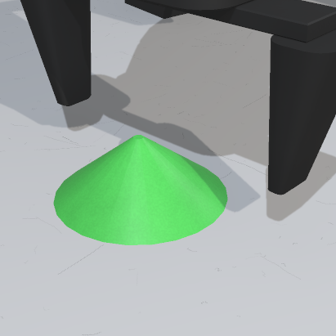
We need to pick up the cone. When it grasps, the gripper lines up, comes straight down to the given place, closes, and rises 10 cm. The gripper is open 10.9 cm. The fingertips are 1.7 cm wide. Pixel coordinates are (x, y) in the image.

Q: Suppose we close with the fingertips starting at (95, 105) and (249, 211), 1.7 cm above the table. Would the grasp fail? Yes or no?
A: Yes
